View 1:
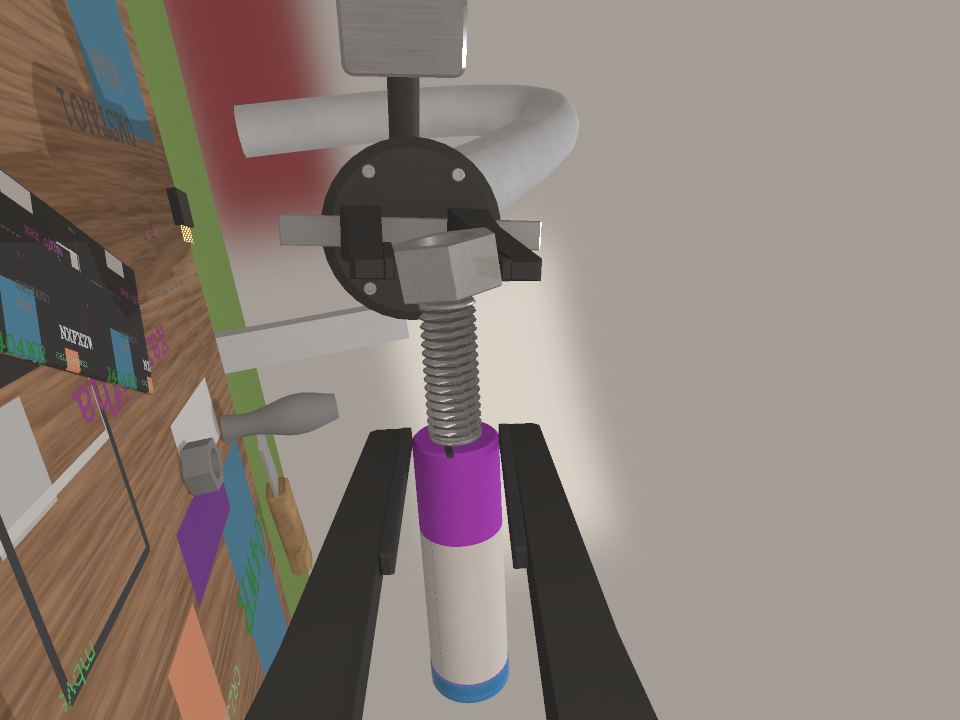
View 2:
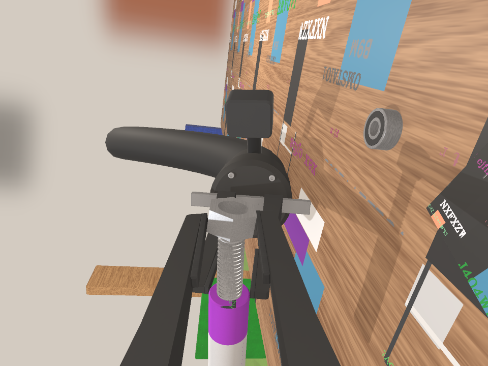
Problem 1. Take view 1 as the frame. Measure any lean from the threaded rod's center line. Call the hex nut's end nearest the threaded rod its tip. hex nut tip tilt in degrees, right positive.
6

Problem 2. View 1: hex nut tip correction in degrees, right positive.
-6

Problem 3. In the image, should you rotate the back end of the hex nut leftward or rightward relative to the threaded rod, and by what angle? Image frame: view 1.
Rightward, 6°

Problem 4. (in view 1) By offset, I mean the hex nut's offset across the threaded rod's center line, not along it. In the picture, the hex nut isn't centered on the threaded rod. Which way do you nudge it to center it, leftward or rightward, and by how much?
Leftward, 1.0 mm

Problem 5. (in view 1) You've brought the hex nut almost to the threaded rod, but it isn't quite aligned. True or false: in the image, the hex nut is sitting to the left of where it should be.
False
